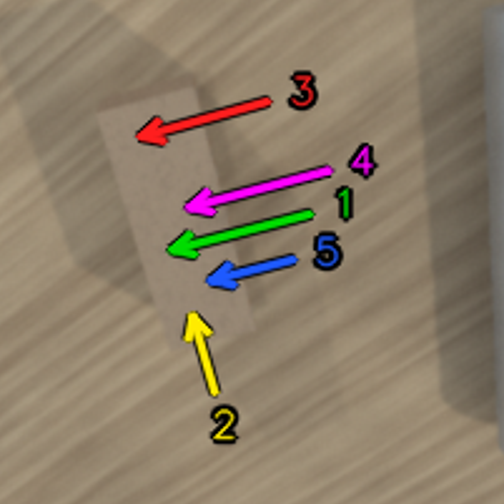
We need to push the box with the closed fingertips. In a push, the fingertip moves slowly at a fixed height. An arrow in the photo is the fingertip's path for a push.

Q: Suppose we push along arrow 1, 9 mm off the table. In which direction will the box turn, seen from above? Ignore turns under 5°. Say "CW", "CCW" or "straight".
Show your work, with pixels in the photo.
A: The push goes from (309, 214) to (172, 249).
In the photo, it goes mostly left.
The center of mass is at (180, 215). Projected to the push's height, it's at (180, 210).
The push's line passes below the center of mass.
Pushing left, below the center of mass, turns it clockwise.
Answer: CW
